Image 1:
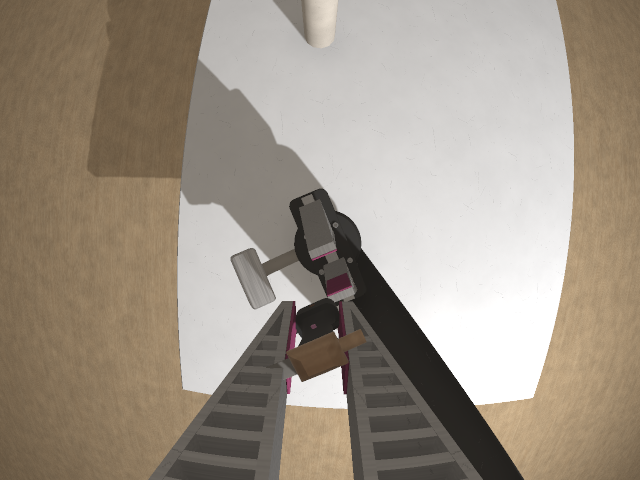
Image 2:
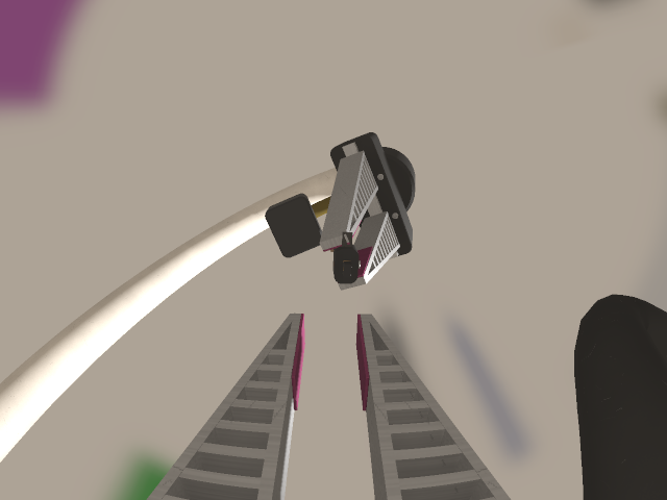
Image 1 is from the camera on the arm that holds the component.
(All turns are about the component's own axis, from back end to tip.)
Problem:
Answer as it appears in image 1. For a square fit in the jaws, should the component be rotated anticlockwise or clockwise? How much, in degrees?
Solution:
Clockwise, 25.1 degrees
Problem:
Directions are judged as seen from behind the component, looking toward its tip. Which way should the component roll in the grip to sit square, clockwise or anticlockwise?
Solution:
Clockwise
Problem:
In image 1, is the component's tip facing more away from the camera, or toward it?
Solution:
Away
